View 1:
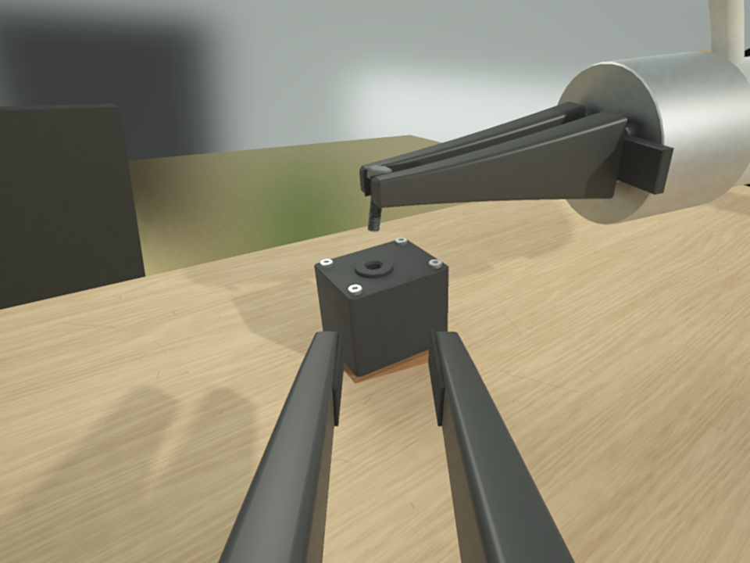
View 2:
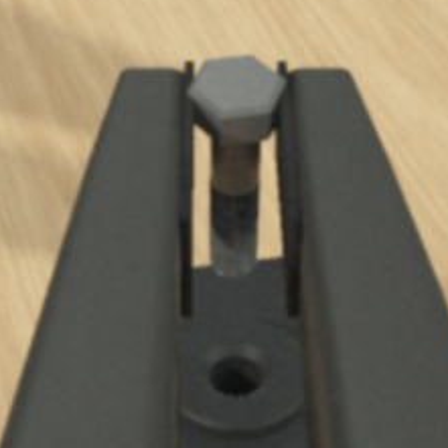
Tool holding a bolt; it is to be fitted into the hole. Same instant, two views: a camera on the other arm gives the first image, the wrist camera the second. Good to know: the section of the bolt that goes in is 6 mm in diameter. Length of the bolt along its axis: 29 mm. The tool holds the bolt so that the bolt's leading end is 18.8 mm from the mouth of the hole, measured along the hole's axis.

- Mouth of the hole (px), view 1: (373, 265)
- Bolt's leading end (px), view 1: (373, 229)
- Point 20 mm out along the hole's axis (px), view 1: (371, 227)
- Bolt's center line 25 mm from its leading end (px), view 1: (379, 177)
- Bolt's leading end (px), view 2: (233, 259)
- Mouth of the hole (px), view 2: (236, 369)
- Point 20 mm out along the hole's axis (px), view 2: (237, 246)
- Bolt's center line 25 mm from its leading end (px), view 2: (236, 109)
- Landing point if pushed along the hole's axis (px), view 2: (231, 374)
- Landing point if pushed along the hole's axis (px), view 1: (375, 265)
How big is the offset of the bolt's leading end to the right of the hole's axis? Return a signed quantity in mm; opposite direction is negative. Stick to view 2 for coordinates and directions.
-0.5
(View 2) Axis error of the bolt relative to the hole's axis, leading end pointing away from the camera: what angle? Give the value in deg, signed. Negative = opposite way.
10
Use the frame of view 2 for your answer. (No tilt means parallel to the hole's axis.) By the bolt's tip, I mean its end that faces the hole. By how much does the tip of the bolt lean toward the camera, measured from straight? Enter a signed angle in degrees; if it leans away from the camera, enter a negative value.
-10°
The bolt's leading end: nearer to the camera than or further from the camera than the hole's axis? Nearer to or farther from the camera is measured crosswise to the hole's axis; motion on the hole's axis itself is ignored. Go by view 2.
Nearer
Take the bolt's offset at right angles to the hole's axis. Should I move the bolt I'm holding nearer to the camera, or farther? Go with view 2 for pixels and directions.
I should move it farther.
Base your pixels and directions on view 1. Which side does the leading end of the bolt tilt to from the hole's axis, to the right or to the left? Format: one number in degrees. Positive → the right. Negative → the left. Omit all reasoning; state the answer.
-9
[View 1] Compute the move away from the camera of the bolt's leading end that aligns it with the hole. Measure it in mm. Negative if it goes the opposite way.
0.3
